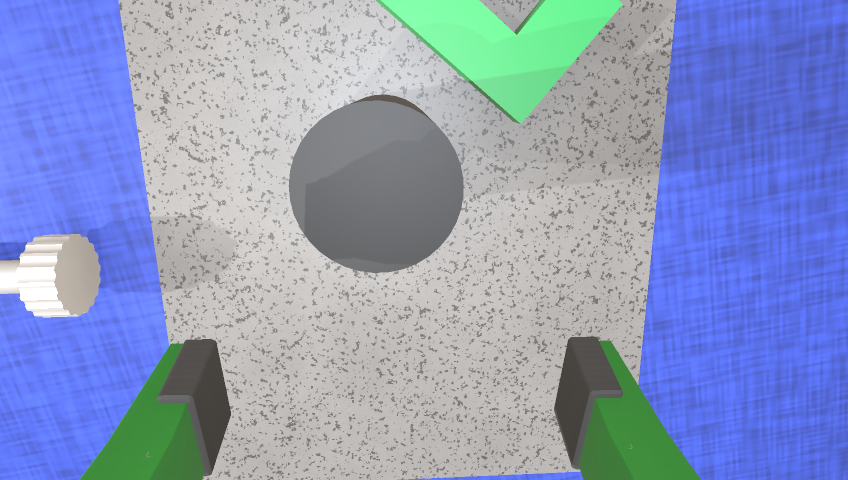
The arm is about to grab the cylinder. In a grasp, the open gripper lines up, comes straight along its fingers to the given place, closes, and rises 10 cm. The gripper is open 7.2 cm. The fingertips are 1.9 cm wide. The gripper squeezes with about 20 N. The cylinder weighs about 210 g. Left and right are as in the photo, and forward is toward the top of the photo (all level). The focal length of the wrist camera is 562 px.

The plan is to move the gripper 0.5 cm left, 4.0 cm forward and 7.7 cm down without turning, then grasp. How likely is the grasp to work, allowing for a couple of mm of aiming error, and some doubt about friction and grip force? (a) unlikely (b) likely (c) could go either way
b
